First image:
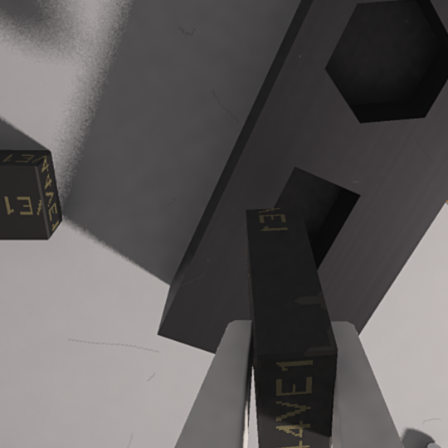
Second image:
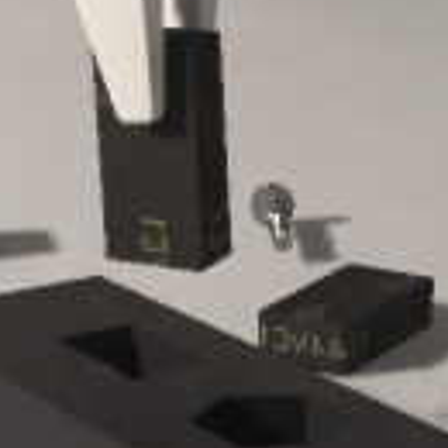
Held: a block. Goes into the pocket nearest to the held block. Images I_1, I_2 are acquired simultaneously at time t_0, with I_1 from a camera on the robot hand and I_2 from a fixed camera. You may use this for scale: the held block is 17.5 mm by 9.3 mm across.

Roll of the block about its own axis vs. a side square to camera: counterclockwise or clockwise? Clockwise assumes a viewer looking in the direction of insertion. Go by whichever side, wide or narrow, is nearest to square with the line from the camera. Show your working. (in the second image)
Across its tip, its midline runs from (121,251) to (217,264)
Square to the camera, that would run from (113,260) to (224,254)
So it's rolled about 31° clockwise
Answer: clockwise
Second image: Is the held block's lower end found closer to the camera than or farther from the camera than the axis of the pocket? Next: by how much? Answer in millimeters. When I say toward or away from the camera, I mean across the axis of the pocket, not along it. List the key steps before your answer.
The second image: tip at (168,257), pocket at (132,350)
The first image: tip at (273,251), pocket at (302,228)
Let g be the gap along the axis, d the offset away from the second image's camera, and s the offset to the right in the second image
s ≈ 5.7 mm
In the second image it looks 14.5 mm out along the axis: 0.95 g + 0.32 d = 14.5
In the first image it looks -5.8 mm across the axis (right is positive): -0.92 d - 0.39 s = -5.8
Solving: g = 14.0 mm, d = 3.9 mm
Answer: 3.9 mm farther
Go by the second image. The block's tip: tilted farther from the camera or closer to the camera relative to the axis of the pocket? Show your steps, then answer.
If it were straight, the block would be seen about 73° from end-on
It's seen about 71° from end-on
Its rear end leans 73 - 71 = 2° closer to the camera, so its tip points farther from the camera
Answer: farther
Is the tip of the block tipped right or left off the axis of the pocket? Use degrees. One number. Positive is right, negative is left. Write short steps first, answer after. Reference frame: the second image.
Tip at (168,257)
20 mm back along its center line: (161,135)
If it were straight, that would be at (169,133)
The difference has a component of 7.5 px left
At about 6.48 px/mm, that's 7.5 / 6.48 = 1.2 mm
Its rear end leans asin(1.2 / 20) = 3° that way, so its tip points right
Answer: 3
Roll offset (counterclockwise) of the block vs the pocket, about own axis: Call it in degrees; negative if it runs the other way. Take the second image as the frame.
25
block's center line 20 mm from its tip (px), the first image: (284,323)
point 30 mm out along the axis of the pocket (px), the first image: (315,318)
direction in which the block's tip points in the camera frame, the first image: [-0.11, -0.46, 0.88]
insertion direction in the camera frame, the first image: [-0.05, -0.44, 0.90]
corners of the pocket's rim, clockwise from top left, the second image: (55,339), (131,323), (213,362), (134,379)
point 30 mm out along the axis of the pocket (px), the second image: (132,165)
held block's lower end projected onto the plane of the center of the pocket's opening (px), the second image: (168,342)
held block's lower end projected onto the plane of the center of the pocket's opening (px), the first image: (272,215)
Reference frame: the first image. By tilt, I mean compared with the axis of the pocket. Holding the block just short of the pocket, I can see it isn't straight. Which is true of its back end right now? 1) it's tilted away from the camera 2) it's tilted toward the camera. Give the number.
1
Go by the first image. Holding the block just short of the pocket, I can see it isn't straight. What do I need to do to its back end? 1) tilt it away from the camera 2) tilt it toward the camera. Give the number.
2
